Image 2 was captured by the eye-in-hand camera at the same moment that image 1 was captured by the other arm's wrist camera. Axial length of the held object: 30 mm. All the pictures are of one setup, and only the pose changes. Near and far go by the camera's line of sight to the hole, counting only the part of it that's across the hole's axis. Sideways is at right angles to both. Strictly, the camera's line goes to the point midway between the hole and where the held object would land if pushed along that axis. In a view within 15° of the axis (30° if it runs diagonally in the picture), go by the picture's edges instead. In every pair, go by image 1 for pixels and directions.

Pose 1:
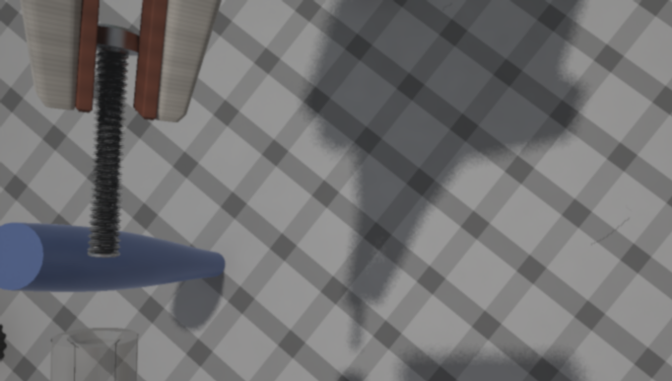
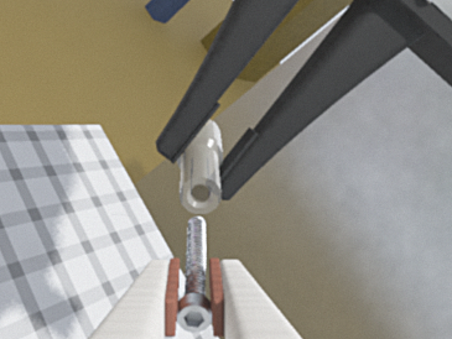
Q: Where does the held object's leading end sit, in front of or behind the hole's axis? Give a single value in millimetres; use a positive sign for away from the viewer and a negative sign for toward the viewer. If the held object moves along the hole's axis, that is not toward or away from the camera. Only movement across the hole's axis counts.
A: 1.0

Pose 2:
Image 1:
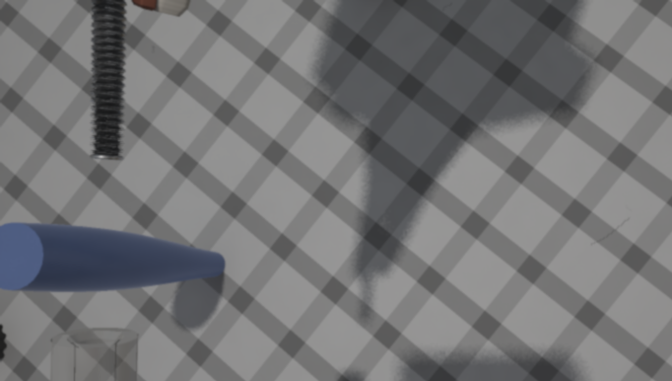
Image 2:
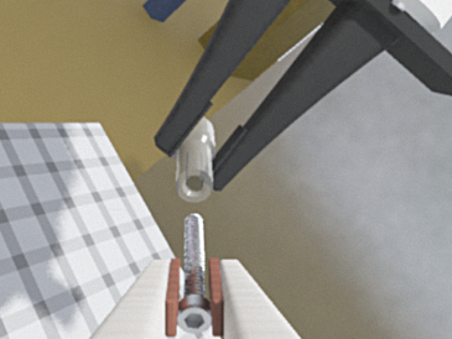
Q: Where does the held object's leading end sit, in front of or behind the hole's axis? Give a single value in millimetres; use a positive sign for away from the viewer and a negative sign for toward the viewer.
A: -4.0
